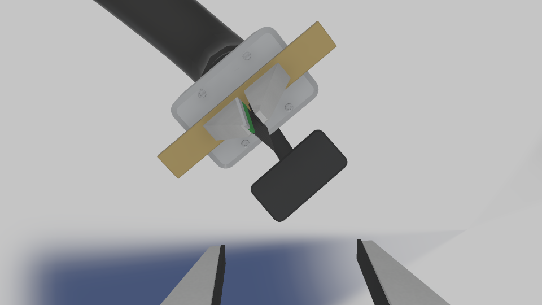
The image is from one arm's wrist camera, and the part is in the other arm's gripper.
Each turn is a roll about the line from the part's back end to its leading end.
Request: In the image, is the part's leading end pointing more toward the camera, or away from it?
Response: toward

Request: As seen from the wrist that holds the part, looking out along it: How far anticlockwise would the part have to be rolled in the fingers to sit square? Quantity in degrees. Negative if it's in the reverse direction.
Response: -18

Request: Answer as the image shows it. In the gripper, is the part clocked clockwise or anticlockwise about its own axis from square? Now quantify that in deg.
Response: clockwise, 18 degrees

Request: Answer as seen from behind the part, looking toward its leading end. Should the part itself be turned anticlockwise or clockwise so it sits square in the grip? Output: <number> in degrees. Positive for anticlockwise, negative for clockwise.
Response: -18

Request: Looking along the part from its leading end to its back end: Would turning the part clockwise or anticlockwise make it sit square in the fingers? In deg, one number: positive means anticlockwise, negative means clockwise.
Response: 18
